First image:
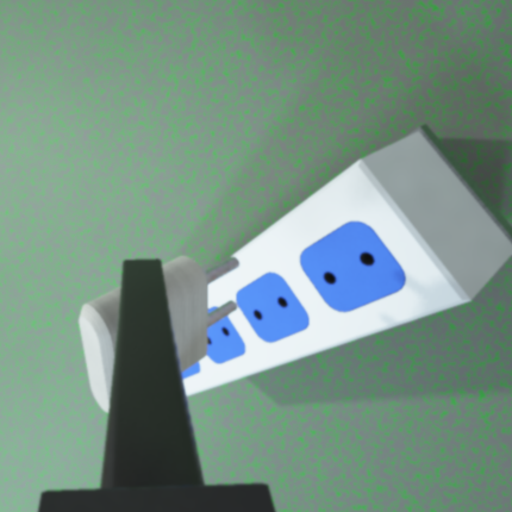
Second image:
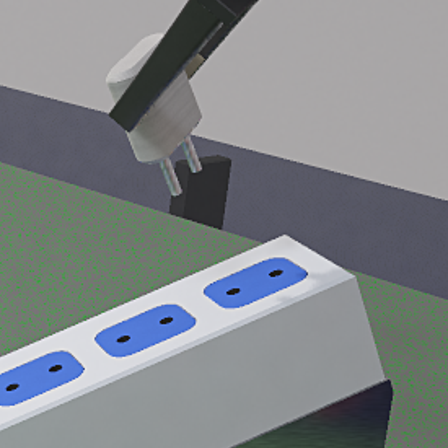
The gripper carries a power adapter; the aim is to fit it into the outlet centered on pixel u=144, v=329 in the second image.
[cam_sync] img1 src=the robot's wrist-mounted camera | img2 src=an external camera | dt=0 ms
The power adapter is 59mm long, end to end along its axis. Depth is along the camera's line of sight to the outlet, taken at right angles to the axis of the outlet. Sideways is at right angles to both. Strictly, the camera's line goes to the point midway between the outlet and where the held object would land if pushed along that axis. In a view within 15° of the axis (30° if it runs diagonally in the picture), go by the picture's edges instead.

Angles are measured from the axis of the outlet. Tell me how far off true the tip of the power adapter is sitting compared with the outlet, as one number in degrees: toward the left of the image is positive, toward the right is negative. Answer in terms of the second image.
-3°
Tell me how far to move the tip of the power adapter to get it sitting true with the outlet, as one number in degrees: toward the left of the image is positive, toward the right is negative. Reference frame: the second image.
3°
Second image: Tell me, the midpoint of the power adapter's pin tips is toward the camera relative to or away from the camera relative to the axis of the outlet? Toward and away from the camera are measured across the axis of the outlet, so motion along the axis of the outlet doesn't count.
Away
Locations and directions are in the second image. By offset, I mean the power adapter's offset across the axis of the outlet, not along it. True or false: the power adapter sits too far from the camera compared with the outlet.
True
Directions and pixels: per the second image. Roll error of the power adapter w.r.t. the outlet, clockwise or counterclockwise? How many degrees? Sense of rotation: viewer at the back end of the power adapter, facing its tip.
Counterclockwise, 39°
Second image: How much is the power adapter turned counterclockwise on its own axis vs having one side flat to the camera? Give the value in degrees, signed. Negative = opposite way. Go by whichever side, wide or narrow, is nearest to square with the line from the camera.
-34
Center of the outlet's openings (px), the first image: (269, 308)
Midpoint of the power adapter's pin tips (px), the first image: (235, 283)
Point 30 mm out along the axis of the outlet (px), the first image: (227, 337)
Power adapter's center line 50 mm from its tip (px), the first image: (120, 351)
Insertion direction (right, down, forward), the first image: [0.77, -0.34, 0.55]
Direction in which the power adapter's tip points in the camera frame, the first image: [0.79, -0.36, 0.50]
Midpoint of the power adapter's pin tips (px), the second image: (187, 182)
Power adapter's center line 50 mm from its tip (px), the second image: (144, 73)
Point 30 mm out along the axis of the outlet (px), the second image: (123, 264)
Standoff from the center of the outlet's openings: 44.3 mm
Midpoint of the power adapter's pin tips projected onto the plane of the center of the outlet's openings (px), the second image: (217, 277)
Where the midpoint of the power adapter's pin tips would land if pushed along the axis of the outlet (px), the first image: (305, 241)
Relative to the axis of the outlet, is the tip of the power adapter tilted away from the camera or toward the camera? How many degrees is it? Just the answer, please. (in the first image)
Toward, 3°
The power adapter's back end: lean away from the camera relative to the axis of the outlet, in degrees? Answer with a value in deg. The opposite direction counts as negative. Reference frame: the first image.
3
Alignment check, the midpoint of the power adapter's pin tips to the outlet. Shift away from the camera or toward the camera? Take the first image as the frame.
Away
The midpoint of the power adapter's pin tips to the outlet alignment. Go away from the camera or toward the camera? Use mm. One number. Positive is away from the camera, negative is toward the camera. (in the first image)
41.0
